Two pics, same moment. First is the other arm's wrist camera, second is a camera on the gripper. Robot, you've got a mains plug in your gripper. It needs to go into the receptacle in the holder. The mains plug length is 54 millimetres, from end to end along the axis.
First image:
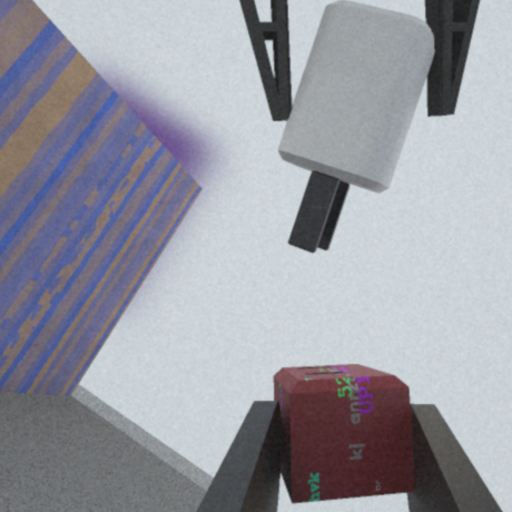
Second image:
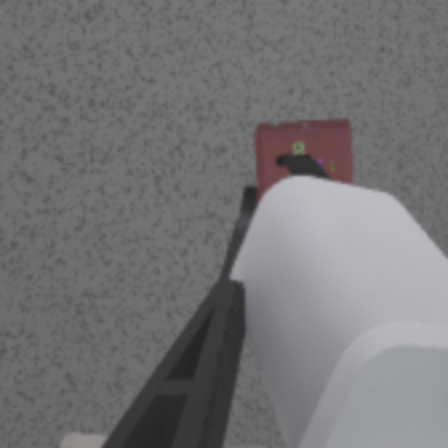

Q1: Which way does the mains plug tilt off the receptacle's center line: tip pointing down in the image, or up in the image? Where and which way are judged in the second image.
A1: Up

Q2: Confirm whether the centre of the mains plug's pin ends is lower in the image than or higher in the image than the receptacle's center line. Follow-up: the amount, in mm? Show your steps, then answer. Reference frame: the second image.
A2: Tip at (286, 190), receptacle at (295, 189)
Gap along the axis ≈ 26.1 mm
Pushed straight in, it lands at (291, 163)
Its miss has a component of 25.8 px up in the image
Scale that way ≈ 4.58 px/mm
Offset = 25.8 / 4.58 = 5.6 mm
Final answer: 5.6 mm higher

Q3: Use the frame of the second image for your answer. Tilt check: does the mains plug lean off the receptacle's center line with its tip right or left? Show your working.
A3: Tip at (286, 190)
50 mm back along its center line: (406, 395)
If it were straight, that would be at (264, 295)
The difference has a component of 141.4 px right
At about 9.07 px/mm, that's 141.4 / 9.07 = 15.6 mm
Its rear end leans asin(15.6 / 50) = 18° that way, so its tip points left
Final answer: Left

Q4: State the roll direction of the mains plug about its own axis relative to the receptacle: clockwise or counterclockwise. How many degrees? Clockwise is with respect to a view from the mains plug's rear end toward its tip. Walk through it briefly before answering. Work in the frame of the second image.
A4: Across its tip, its midline runs from (272, 225) to (300, 155)
Matched to the receptacle, that would run from (286, 224) to (285, 154)
So it's rolled about 22° clockwise
Final answer: 22° clockwise

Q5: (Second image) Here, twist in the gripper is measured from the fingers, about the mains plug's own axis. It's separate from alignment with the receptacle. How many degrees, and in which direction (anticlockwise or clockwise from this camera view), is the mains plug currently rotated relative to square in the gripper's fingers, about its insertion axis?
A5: 26°, clockwise

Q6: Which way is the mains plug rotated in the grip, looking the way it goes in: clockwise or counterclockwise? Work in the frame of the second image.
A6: clockwise
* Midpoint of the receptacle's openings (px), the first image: (318, 370)
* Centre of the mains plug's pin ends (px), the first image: (308, 247)
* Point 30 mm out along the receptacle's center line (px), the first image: (314, 226)
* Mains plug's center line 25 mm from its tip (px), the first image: (343, 144)
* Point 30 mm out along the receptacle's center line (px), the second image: (289, 227)
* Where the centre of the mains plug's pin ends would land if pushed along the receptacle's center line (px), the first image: (312, 368)

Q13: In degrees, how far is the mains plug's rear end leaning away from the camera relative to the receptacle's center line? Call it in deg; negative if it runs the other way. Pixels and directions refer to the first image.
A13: -15
